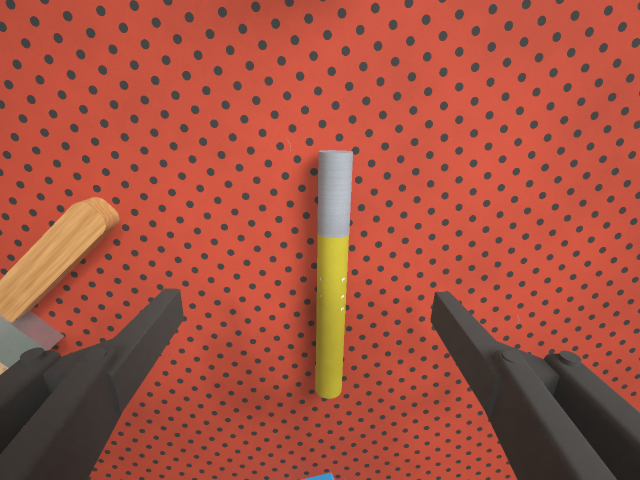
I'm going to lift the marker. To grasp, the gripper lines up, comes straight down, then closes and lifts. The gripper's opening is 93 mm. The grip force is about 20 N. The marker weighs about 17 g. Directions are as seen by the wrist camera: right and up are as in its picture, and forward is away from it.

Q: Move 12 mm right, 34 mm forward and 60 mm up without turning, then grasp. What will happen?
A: It's held firmly, and lifts cleanly.

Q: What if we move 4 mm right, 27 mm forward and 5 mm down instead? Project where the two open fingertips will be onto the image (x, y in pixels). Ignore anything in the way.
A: (216, 304) and (421, 306)

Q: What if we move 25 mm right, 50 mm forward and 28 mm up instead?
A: (270, 231) and (447, 234)
